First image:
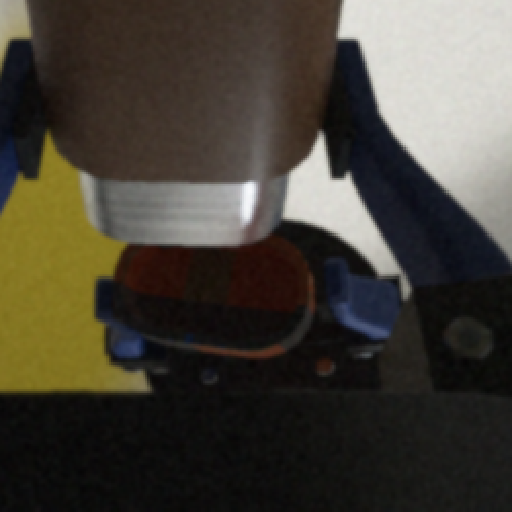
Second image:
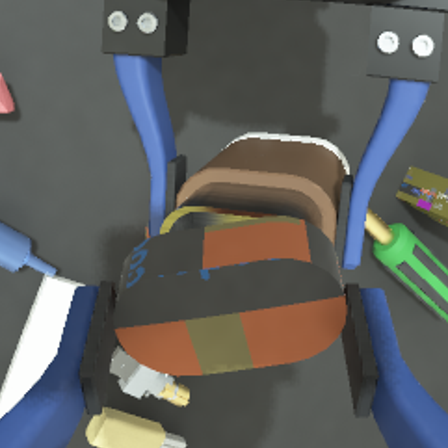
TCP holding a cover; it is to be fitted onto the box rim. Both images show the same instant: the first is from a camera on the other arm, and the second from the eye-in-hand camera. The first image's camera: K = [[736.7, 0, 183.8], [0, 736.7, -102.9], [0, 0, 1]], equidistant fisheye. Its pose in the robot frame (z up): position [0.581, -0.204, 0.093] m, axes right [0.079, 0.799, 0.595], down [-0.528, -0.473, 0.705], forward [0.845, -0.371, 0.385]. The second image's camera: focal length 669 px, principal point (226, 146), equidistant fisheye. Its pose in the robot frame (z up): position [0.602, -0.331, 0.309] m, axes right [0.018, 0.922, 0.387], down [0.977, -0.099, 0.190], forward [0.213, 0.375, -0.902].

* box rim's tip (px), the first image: (184, 197)
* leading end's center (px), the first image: (208, 285)
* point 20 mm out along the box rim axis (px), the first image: (184, 253)
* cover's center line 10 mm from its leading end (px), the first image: (218, 294)
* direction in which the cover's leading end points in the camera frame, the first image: [-0.24, -0.65, -0.72]
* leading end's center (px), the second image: (229, 277)
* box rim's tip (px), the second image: (233, 252)
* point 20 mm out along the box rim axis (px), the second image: (210, 287)
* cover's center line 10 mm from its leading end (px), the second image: (229, 313)
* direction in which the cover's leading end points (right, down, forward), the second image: [0.01, -0.48, 0.88]
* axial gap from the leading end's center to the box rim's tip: 25 mm
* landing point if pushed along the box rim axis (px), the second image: (255, 235)
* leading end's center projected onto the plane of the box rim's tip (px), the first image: (211, 219)
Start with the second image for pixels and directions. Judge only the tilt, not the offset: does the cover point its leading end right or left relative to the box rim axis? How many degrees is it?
13 deg left
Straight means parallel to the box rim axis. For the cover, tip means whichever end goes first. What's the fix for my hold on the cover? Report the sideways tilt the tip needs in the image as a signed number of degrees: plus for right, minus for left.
13°
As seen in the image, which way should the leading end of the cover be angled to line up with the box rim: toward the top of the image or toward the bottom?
bottom
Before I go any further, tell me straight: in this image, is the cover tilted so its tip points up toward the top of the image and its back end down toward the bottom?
Yes
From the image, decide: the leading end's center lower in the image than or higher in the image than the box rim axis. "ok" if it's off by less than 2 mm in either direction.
higher
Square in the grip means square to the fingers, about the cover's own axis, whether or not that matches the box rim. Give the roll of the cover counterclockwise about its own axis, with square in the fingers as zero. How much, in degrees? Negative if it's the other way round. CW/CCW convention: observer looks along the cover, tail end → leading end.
12
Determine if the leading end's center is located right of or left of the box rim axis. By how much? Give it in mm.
5 mm right
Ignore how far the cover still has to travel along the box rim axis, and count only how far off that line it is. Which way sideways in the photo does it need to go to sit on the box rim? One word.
left
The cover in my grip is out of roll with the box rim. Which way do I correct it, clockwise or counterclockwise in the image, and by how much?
Clockwise, by 12°.
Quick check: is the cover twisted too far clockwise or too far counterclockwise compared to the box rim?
counterclockwise
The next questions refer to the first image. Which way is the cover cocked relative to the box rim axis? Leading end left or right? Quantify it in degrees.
13 deg left
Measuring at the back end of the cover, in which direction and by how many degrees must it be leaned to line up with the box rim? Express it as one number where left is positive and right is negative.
+13°
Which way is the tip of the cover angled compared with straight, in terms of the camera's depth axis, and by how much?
Toward the camera, 17°
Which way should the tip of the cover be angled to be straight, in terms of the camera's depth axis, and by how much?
Away from the camera, 17°
